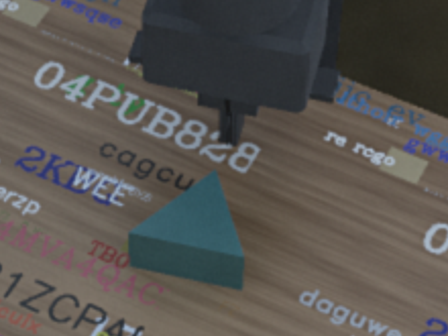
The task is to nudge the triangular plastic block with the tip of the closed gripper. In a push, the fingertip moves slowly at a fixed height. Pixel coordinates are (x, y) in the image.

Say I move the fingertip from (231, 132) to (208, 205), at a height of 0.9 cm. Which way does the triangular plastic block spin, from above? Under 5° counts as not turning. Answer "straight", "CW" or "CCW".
straight
